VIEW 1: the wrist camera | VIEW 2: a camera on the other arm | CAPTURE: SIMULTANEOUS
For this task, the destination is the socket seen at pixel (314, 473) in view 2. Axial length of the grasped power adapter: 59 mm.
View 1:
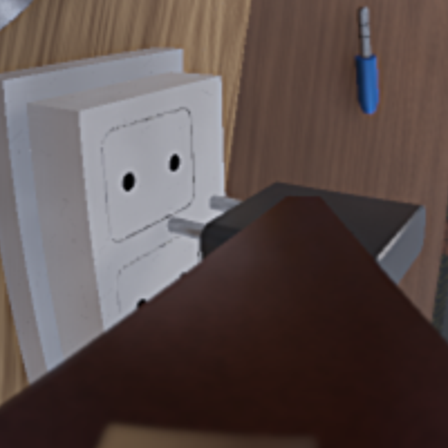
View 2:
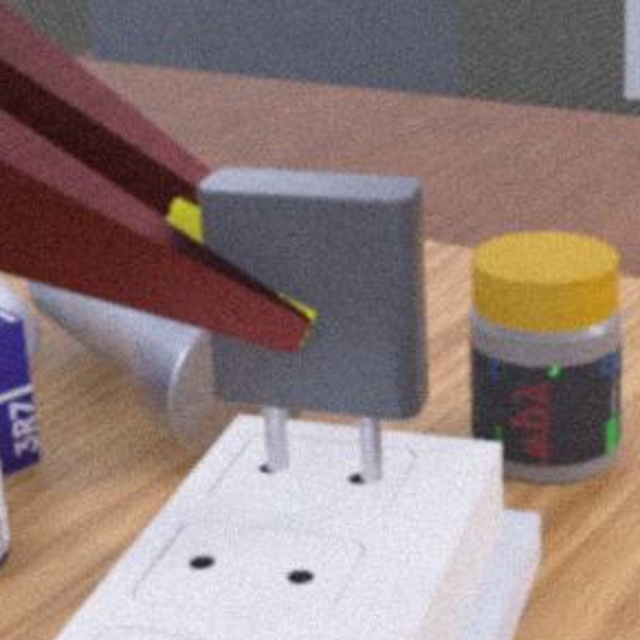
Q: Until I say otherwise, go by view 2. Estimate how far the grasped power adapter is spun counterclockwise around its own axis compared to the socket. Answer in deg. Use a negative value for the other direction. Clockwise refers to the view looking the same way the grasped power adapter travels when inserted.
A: 0
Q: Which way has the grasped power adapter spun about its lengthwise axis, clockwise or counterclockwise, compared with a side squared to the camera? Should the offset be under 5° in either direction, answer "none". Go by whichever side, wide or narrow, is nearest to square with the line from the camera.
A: clockwise
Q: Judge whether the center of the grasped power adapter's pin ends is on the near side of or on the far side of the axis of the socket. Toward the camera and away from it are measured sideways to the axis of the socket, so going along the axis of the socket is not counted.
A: near side
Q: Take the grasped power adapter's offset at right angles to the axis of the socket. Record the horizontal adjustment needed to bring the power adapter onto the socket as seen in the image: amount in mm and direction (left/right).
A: 2.1 mm left
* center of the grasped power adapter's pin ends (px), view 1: (192, 212)
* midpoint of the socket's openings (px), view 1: (152, 172)
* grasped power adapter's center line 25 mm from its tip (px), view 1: (273, 230)
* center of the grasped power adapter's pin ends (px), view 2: (325, 473)
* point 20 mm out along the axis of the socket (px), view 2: (309, 383)
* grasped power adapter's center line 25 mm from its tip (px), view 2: (318, 354)
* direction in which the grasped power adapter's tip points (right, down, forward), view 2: [0.06, 0.94, 0.33]
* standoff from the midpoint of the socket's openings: 7.4 mm
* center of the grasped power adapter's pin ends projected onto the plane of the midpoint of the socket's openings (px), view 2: (327, 507)
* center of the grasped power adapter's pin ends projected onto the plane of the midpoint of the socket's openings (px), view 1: (170, 207)
